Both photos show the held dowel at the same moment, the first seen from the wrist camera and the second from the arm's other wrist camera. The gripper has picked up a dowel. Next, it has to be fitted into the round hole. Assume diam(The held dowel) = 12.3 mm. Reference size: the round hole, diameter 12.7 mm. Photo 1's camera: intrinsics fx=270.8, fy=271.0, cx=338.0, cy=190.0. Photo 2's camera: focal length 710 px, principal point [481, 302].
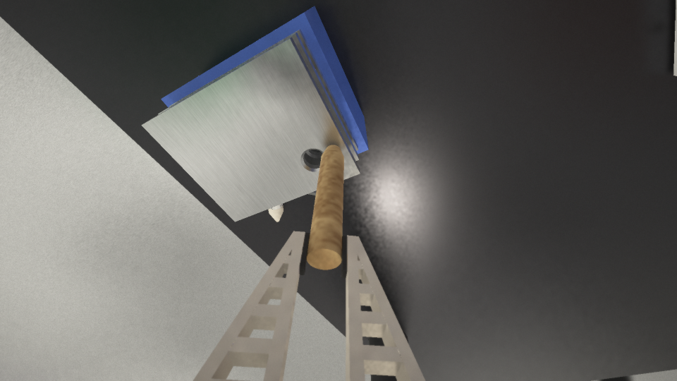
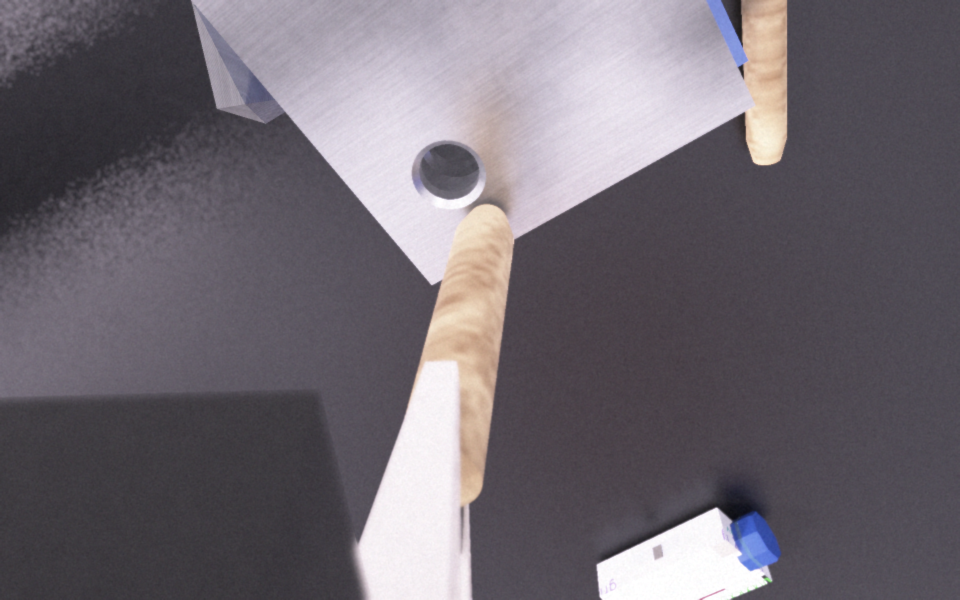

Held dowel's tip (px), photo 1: [333, 151]
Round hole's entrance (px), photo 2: [448, 175]
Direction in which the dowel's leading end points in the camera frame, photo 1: [0.03, -0.64, 0.76]
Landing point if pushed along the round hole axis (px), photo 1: [333, 150]

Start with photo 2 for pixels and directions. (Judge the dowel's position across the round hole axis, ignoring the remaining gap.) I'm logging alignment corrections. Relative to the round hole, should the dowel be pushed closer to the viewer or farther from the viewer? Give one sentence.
It should be pushed closer to the viewer.
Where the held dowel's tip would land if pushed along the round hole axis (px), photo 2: [487, 218]
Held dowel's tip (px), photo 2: [487, 222]
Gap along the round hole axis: 2 mm
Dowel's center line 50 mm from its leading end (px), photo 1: [327, 216]

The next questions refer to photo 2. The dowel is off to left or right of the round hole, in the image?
Right

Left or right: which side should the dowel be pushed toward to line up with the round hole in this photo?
left
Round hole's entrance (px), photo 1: [314, 160]
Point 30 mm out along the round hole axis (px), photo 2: [434, 249]
